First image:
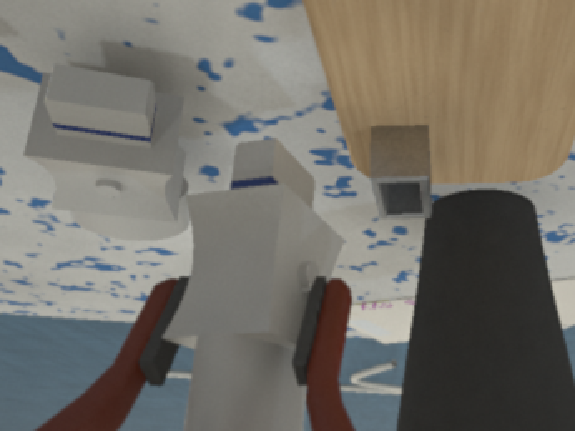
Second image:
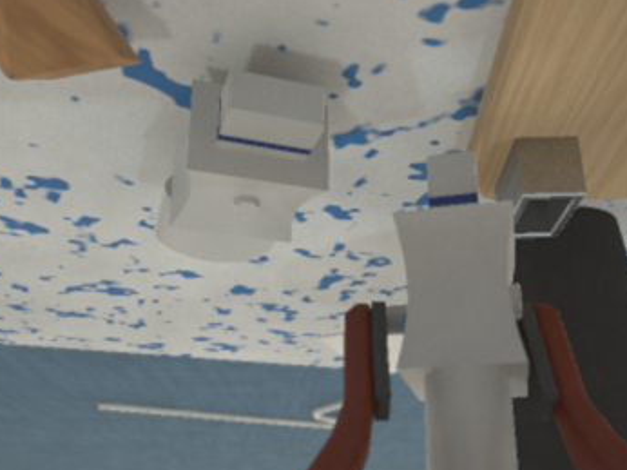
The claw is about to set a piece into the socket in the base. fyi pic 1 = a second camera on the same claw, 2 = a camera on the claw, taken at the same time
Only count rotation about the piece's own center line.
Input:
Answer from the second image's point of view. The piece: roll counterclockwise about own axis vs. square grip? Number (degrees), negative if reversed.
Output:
13
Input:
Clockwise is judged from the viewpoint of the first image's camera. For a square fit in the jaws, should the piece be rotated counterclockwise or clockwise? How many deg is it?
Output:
clockwise, 13 degrees
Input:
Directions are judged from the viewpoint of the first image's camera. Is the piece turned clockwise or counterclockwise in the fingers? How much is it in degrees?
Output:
counterclockwise, 13 degrees
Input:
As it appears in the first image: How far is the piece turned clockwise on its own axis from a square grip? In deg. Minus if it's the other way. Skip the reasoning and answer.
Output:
-13
